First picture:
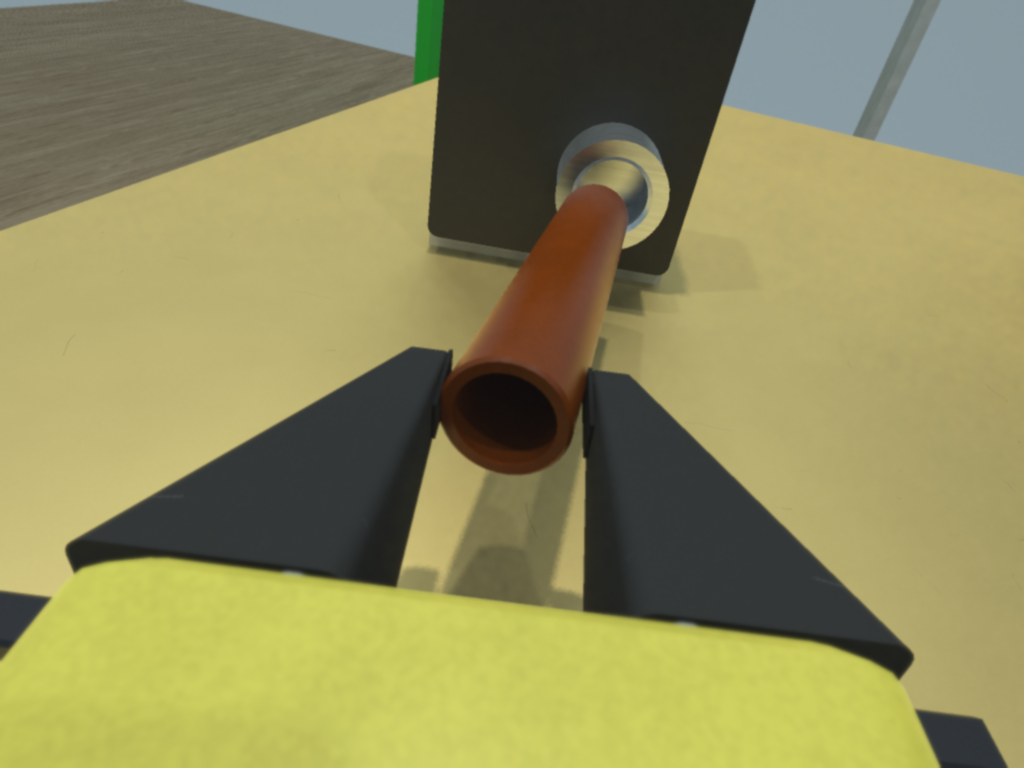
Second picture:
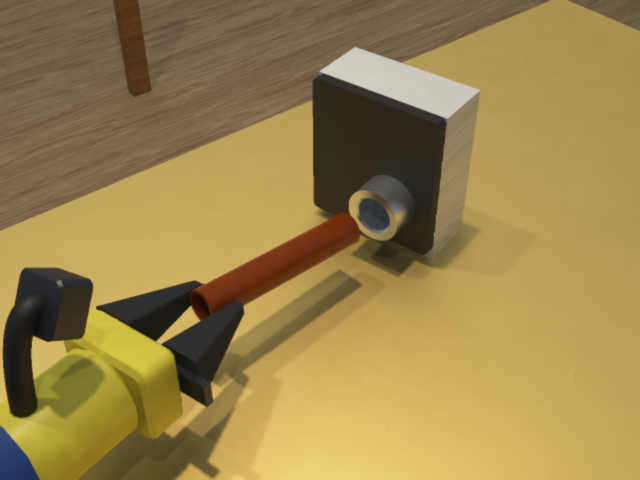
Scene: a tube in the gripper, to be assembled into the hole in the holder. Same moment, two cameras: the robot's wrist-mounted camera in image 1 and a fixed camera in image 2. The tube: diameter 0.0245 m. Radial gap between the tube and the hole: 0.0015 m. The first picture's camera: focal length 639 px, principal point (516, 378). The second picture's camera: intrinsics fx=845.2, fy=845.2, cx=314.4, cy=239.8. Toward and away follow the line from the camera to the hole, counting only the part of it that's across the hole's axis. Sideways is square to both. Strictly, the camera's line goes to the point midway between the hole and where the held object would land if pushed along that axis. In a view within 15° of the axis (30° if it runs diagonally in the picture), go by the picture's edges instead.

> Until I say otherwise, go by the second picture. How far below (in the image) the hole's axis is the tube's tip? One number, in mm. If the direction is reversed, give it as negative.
-5.2

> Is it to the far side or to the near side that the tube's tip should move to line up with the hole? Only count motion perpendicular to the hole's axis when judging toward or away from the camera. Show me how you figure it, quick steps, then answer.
The second picture: leading end at (347, 228), hole at (372, 215)
The first picture: leading end at (593, 219), hole at (611, 197)
Let g be the gap along the axis, d the offset away from the second picture's camera, and s the offset downward in the second picture
s ≈ -5.2 mm
In the second picture it looks 19.4 mm out along the axis: 0.75 g + 0.66 d = 19.4
In the first picture it looks -7.2 mm across the axis (right is positive): -0.81 d + 0.59 s = -7.2
Solving: g = 21.4 mm, d = 5.1 mm
=> Near side

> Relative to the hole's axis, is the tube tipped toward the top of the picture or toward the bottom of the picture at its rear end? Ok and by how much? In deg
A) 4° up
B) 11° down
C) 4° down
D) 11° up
D

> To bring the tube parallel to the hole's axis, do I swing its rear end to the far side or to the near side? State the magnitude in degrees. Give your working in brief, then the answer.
Leading end at (347, 228)
50 mm back along its center line: (298, 255)
If it were straight, that would be at (306, 265)
The difference has a component of 0.3 px to the far side
At about 0.84 px/mm, that's 0.3 / 0.84 = 0.4 mm
Its rear end leans asin(0.4 / 50) = 0° that way
=> 0°
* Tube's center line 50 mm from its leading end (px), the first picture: (573, 264)
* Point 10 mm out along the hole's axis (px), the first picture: (612, 207)
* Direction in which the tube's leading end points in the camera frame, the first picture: [0.22, -0.47, 0.85]
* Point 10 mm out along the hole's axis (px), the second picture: (364, 222)
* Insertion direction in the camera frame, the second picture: [0.60, -0.52, 0.61]
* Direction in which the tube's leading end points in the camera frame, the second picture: [0.72, -0.38, 0.59]
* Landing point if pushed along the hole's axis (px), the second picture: (364, 213)
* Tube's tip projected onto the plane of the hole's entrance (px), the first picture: (592, 198)

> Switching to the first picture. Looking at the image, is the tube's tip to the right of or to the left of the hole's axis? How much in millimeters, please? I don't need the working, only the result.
Left, 7.2 mm
